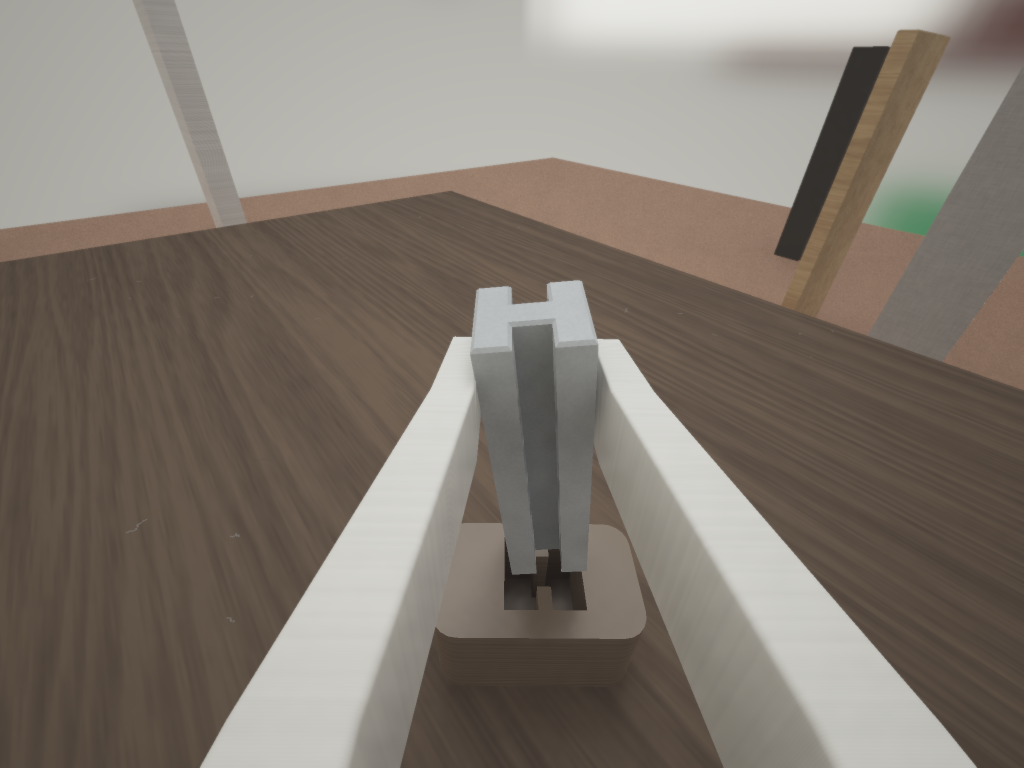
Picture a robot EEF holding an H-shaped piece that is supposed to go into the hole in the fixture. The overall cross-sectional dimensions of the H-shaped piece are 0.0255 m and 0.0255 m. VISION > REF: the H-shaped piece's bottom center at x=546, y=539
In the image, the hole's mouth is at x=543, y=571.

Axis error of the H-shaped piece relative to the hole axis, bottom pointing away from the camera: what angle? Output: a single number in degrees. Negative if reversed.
6
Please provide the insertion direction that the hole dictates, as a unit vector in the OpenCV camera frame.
[-0.02, 0.81, 0.59]
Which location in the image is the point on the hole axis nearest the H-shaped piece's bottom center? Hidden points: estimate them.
x=545, y=550
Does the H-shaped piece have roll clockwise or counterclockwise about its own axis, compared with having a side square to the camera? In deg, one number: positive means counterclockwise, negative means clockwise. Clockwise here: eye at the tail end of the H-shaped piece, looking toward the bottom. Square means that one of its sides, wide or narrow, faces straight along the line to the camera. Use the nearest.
0
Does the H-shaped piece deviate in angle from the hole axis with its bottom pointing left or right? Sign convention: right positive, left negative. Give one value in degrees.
5
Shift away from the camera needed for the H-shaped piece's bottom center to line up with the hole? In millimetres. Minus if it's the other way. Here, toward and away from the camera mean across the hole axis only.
-4
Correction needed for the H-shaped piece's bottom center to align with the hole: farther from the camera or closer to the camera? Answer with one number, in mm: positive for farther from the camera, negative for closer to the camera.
-4
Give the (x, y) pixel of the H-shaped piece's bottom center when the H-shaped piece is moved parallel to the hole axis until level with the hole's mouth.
x=544, y=560
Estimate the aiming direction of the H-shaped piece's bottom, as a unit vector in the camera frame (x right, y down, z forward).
[0.09, 0.75, 0.66]
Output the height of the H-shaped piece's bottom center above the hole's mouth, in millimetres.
14
